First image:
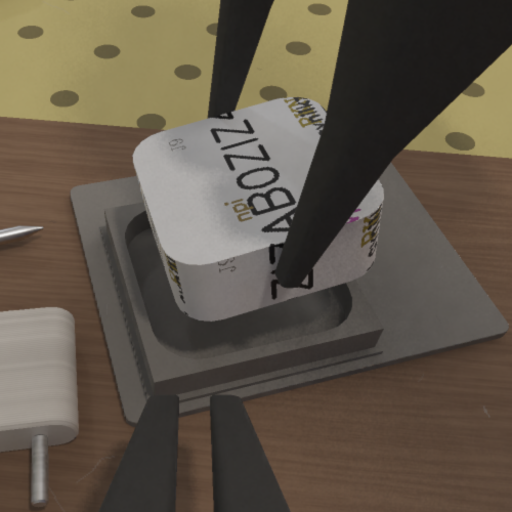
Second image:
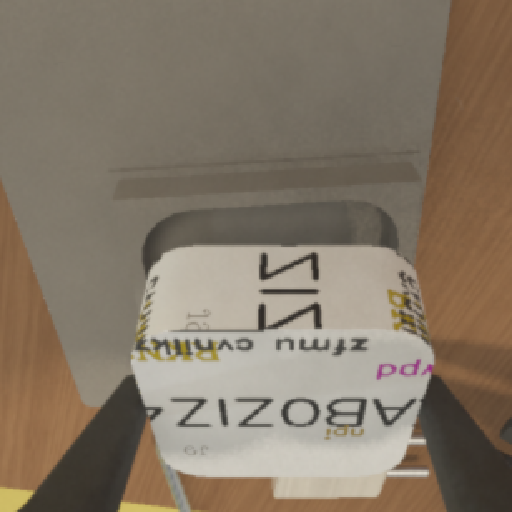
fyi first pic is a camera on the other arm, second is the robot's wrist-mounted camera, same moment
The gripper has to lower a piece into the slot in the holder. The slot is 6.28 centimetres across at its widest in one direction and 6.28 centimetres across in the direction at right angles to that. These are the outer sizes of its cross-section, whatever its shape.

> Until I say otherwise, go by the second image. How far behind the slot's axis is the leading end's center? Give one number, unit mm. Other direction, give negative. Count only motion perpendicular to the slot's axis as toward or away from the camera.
-4.3
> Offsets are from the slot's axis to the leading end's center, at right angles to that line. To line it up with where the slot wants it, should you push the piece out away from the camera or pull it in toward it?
Push out
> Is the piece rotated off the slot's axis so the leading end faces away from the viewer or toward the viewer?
Toward
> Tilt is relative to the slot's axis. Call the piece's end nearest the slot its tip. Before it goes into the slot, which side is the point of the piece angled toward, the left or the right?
It's angled toward the right.
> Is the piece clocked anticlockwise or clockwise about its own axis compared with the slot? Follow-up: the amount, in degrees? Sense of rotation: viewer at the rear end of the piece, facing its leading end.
Clockwise, 1°
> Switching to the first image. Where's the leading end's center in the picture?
(254, 231)
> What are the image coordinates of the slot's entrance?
(234, 264)
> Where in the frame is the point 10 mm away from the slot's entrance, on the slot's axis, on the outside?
(237, 242)
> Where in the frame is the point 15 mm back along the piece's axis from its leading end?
(250, 191)
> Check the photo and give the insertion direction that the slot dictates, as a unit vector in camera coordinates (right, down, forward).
[-0.03, 0.58, 0.82]
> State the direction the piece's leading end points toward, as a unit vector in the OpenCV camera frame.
[0.14, 0.60, 0.79]
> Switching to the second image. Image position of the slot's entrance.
(274, 310)
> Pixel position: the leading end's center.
(282, 336)
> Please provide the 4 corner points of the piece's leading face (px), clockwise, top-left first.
(140, 245), (424, 245), (386, 402), (178, 402)
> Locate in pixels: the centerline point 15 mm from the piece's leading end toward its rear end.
(282, 388)
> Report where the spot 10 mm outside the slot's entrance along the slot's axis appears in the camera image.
(277, 336)
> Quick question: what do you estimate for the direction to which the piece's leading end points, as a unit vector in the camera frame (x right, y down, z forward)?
[0.00, -0.74, 0.67]
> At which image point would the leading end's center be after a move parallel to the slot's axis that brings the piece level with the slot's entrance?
(277, 297)
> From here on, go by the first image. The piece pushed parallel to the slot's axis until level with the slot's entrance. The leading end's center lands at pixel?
(248, 264)
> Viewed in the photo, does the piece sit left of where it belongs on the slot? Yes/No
No
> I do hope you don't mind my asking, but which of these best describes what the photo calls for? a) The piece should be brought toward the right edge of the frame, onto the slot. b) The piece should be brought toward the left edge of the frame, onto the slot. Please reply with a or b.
b
